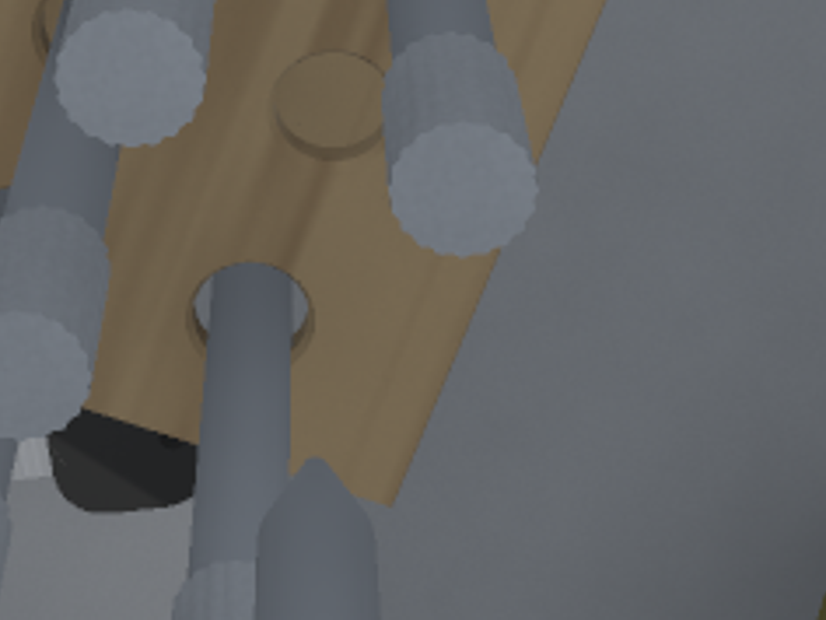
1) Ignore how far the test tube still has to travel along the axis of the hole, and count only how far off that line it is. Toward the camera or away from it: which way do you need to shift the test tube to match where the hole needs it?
Toward
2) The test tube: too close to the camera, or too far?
Too far
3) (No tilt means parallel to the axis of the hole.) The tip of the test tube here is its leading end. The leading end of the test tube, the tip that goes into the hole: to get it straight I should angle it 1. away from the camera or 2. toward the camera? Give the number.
2
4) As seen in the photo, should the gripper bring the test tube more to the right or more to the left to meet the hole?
It should bring it more to the right.
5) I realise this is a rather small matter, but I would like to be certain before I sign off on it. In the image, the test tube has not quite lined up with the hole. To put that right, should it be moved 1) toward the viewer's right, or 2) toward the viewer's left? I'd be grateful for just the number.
1
